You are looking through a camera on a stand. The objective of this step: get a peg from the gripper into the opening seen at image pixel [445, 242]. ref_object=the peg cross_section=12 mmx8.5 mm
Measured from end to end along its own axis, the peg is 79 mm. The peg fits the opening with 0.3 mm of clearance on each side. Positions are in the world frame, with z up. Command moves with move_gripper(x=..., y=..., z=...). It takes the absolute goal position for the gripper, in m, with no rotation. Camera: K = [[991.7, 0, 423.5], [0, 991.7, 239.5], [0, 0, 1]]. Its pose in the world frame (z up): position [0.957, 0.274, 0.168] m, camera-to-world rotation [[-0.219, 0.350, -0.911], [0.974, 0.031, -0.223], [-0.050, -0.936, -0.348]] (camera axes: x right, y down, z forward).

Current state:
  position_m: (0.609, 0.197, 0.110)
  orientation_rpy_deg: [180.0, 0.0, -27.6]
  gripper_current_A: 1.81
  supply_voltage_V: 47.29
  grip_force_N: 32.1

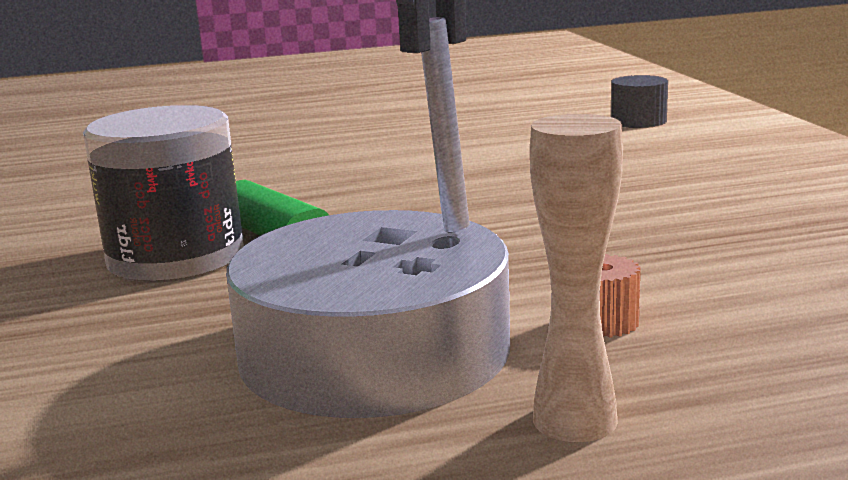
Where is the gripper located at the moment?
(0.609, 0.197, 0.110)
